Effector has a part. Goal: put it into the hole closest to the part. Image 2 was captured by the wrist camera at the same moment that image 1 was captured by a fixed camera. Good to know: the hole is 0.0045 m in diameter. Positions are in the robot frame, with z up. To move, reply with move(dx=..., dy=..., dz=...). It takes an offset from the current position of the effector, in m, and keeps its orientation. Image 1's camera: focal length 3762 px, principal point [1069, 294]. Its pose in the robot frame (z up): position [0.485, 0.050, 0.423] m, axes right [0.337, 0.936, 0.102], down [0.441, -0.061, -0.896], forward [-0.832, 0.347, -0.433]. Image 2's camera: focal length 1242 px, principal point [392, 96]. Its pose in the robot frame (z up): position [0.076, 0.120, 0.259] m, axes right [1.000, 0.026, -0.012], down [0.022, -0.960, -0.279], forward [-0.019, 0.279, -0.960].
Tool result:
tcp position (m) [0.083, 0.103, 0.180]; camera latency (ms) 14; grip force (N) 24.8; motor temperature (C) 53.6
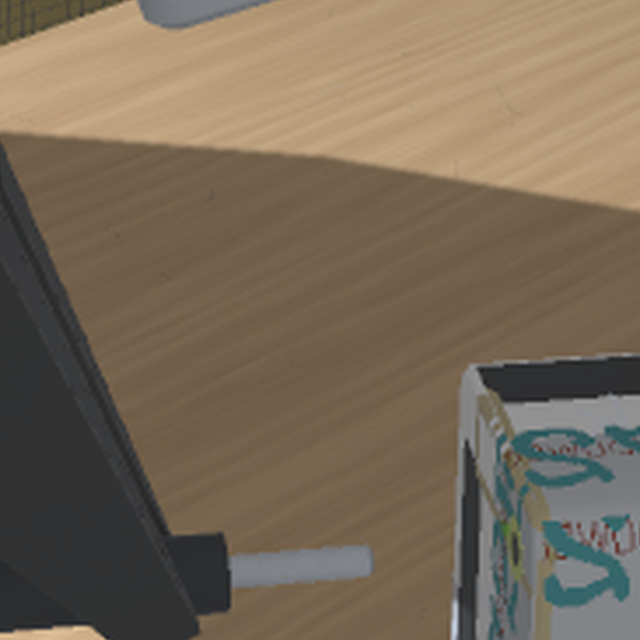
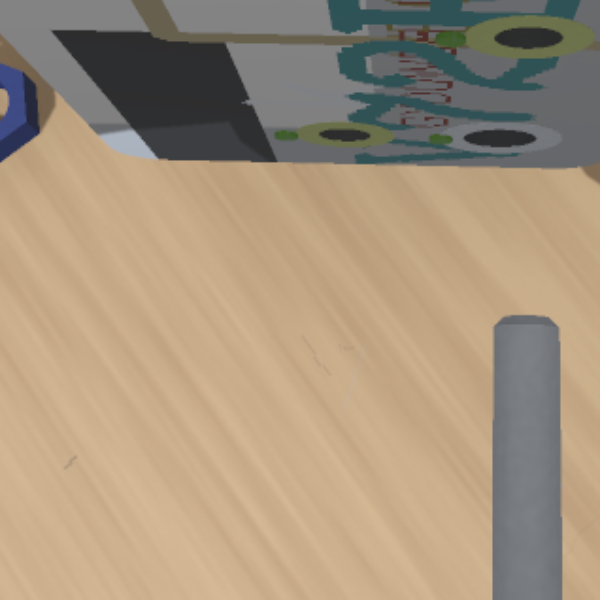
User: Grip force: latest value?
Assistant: 24.8 N
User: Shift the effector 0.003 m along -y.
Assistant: move(dx=0.000, dy=-0.003, dz=0.000)
